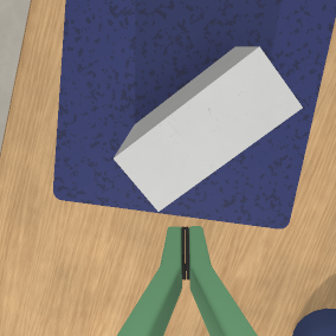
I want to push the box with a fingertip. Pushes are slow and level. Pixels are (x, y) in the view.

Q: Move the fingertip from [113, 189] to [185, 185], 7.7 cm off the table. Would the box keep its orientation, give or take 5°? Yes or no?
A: No
